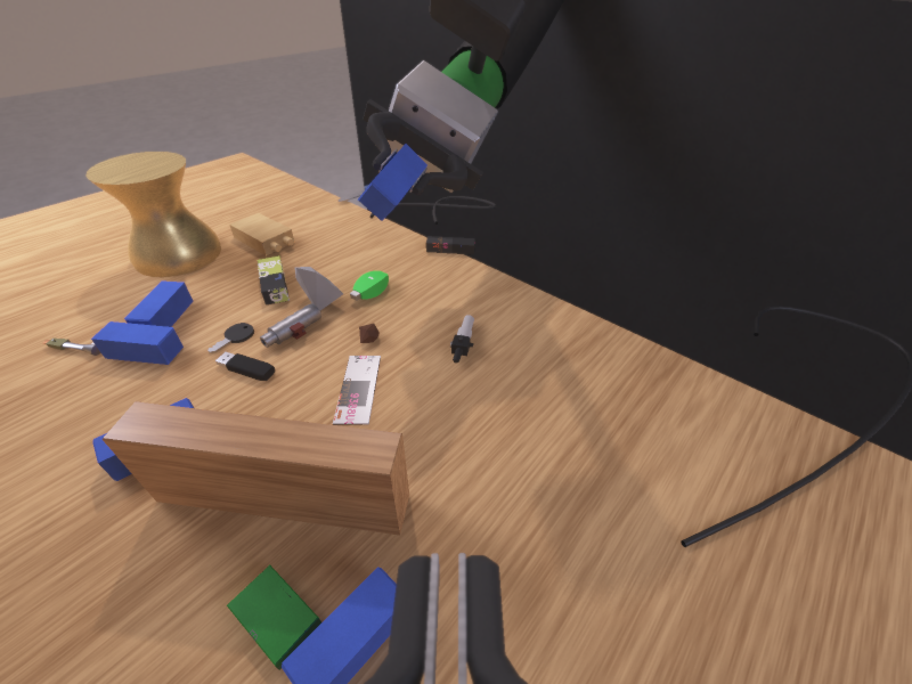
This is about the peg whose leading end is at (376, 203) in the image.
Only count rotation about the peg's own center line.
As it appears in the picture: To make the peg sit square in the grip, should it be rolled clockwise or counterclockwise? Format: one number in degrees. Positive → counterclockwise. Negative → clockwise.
15
